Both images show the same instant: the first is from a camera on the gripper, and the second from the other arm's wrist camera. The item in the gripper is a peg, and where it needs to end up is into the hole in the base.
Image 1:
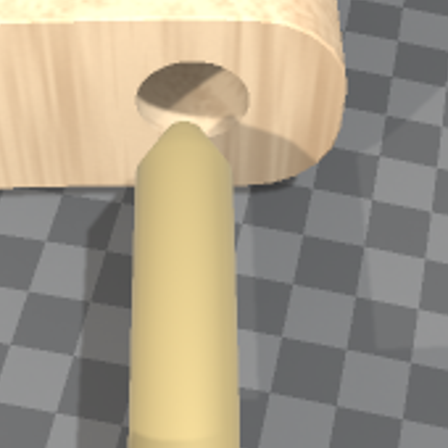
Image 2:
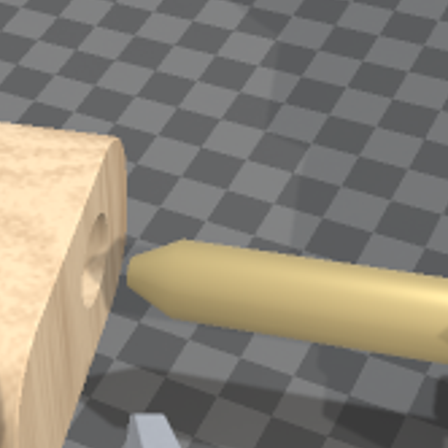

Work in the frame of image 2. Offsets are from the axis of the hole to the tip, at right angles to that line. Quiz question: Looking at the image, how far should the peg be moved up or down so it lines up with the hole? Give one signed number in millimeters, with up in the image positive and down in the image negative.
+0.8 mm
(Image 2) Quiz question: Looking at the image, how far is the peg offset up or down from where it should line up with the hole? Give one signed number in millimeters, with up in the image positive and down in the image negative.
-0.8 mm
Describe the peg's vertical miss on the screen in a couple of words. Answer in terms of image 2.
Too far down
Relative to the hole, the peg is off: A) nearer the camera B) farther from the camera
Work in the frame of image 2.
A
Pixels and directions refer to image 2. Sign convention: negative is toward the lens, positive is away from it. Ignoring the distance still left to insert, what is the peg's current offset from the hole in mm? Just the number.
-0.7
